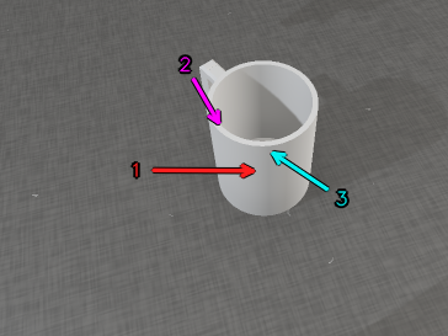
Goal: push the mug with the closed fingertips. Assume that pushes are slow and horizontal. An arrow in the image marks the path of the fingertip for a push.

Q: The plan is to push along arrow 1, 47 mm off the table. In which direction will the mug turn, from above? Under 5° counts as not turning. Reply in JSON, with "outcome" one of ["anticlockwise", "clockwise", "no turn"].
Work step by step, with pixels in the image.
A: The push goes from [153, 170] to [252, 170].
In the image, it goes mostly right.
The center of mass is at [257, 140]. Projected to the push's height, it's at [257, 132].
The push's line passes below the center of mass.
Pushing right, below the center of mass, turns it counterclockwise.
Answer: {"outcome": "anticlockwise"}
